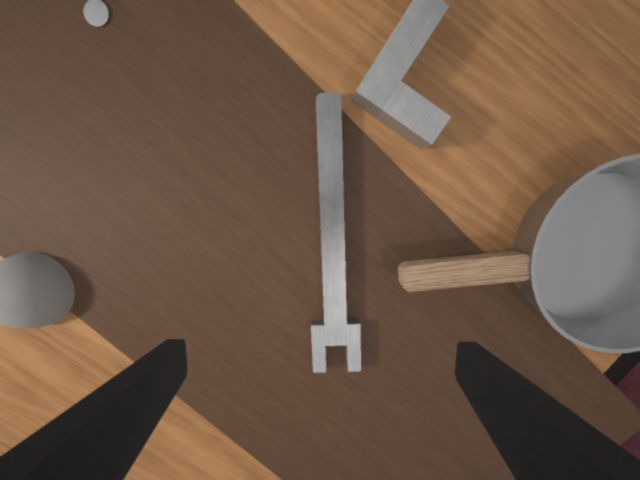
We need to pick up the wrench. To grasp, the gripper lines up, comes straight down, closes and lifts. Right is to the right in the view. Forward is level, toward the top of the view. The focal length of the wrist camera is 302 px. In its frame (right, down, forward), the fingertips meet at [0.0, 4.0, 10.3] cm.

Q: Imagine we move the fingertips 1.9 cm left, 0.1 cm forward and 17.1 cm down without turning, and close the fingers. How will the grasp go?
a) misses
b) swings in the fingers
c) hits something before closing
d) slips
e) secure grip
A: e

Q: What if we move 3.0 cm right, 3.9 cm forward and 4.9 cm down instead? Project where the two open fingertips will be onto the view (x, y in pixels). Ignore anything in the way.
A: [287, 226] and [480, 227]

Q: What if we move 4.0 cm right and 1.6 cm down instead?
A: [305, 333] and [540, 335]

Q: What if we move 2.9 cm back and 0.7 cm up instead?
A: [184, 445] and [457, 448]

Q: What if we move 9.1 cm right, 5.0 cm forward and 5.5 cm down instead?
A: [412, 203] and [601, 204]

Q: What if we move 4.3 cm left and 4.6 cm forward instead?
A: [40, 222] and [330, 224]

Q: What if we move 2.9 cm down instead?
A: [215, 319] and [427, 320]

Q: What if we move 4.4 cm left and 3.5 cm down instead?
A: [124, 313] and [324, 315]
